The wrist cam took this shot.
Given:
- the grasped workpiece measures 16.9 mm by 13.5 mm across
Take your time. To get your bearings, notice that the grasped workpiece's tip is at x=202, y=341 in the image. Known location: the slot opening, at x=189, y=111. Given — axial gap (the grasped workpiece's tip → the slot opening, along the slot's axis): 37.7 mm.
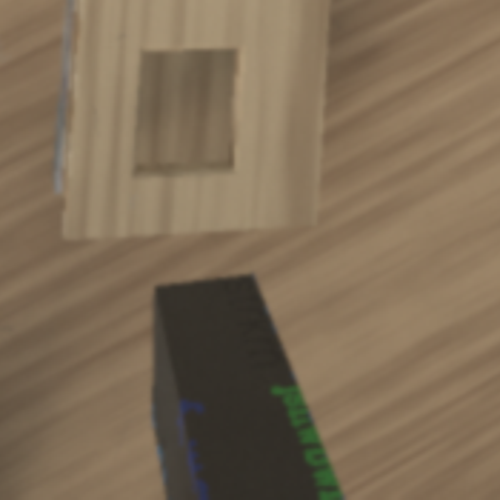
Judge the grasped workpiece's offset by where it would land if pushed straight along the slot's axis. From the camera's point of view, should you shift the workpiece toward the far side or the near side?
The near side
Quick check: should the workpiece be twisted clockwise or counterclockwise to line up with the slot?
clockwise
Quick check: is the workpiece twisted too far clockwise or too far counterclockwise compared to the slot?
counterclockwise
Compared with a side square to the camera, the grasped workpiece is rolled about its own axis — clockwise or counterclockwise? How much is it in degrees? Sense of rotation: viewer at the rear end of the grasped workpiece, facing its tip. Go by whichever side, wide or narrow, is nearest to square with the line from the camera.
16° clockwise
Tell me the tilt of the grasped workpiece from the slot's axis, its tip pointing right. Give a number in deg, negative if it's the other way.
0
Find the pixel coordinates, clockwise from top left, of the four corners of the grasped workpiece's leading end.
x=159, y=288, x=246, y=276, x=245, y=393, x=157, y=407
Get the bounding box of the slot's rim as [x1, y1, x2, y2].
[135, 49, 241, 175]
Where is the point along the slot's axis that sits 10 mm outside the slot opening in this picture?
x=198, y=133
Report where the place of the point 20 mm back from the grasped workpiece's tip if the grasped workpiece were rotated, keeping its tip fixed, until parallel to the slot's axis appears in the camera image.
x=229, y=436
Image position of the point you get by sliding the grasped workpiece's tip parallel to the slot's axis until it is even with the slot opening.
x=167, y=216
